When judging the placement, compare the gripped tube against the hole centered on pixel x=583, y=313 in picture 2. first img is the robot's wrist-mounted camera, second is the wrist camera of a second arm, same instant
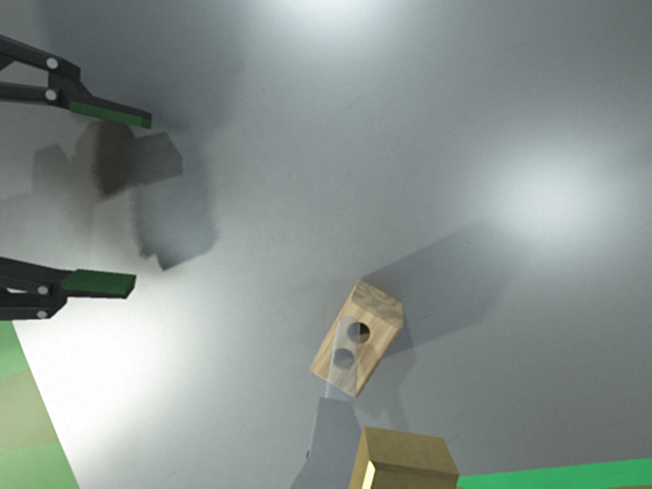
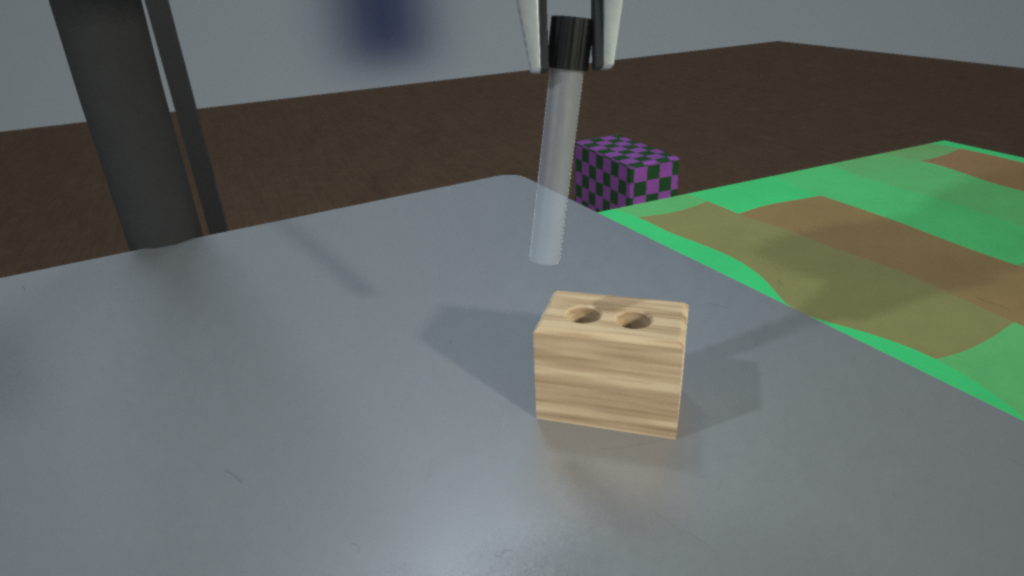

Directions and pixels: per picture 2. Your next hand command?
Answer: Swing the gripped tube's back end 7.6° left and 7.2° towards the camera, pivoting on its tip. Shift the gripped tube 12.4 mm right and 5.5 mm away from the camera. Then push it straight in.
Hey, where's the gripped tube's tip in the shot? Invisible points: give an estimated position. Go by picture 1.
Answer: (348, 324)
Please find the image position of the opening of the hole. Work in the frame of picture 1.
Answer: (359, 333)
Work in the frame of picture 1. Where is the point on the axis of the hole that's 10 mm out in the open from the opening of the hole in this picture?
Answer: (356, 342)
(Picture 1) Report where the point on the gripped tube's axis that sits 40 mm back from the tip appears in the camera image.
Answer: (341, 390)
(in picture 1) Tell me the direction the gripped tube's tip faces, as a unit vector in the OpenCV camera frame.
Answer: [0.12, -0.32, 0.94]
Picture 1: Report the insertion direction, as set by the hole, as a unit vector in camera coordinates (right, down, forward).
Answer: [0.21, -0.16, 0.97]
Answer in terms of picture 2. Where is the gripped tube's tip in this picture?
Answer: (544, 260)
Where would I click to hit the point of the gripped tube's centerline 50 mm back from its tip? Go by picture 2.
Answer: (563, 94)
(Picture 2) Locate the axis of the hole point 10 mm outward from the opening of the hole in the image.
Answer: (583, 287)
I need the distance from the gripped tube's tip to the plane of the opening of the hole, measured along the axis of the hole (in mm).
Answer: 22.1 mm
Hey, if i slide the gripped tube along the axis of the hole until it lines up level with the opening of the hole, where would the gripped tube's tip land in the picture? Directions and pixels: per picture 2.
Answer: (546, 322)
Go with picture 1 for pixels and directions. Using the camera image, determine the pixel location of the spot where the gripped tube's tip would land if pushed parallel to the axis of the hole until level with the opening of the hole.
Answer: (355, 307)
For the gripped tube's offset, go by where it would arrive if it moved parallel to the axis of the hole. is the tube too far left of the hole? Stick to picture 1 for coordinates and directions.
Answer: yes
